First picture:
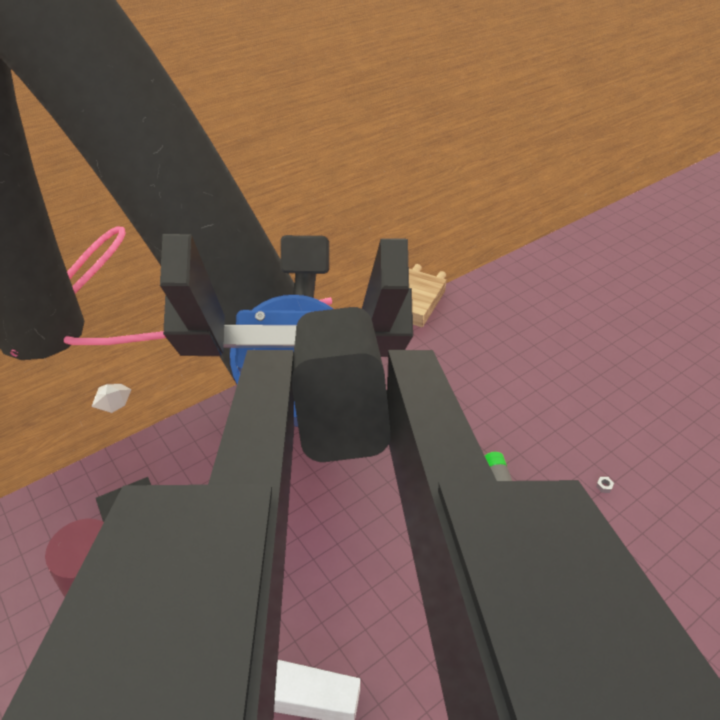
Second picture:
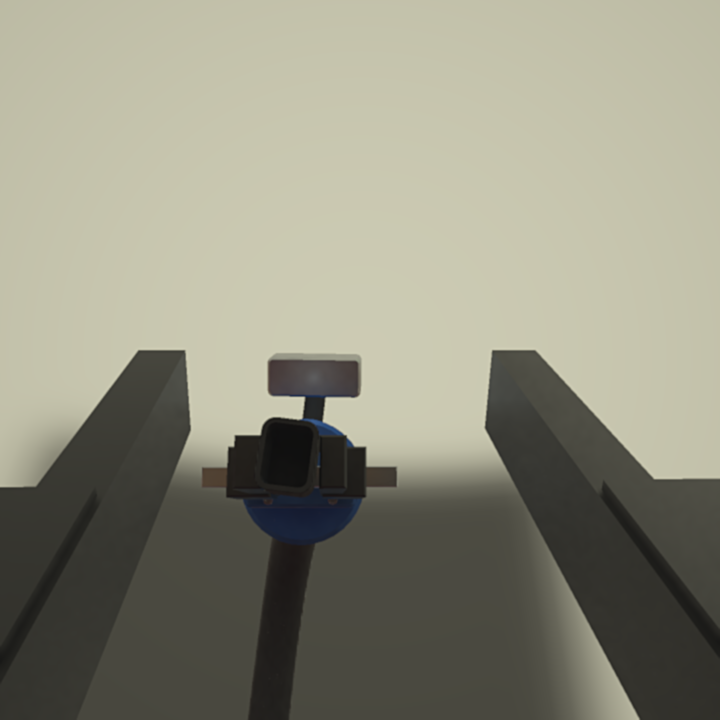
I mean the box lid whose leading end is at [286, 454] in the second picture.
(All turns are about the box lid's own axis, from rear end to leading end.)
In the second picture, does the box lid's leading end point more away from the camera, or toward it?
toward

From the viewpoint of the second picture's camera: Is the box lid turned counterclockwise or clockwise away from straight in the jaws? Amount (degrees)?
clockwise, 7°
